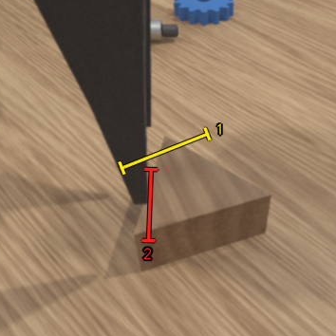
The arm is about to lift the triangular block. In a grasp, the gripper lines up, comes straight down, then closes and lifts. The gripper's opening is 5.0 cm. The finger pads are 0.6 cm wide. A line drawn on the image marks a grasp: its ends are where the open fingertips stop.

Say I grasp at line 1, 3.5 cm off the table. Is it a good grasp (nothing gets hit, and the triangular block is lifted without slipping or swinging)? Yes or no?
No
